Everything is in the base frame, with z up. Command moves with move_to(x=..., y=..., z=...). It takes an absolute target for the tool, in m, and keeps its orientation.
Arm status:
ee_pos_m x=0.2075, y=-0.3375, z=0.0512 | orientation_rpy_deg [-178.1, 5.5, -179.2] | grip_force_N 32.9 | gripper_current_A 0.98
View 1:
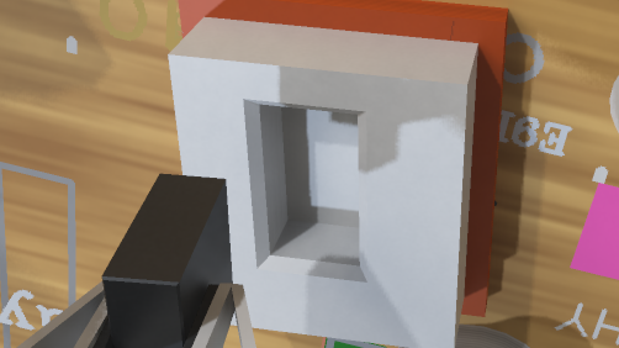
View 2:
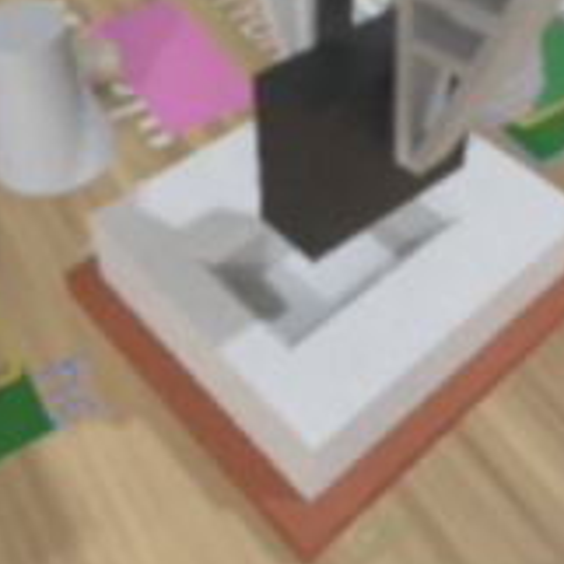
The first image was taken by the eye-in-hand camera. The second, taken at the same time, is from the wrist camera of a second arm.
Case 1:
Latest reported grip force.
32.9 N
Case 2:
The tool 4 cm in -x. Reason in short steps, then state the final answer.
Now at x=0.2075, y=-0.3375, z=0.0512
Move by x=-0.0400, y=0.0000, z=0.0000
x: 0.2075 - 0.0400 = 0.1675
y: -0.3375 + 0.0000 = -0.3375
z: 0.0512 + 0.0000 = 0.0512
=> move_to(x=0.1675, y=-0.3375, z=0.0512)
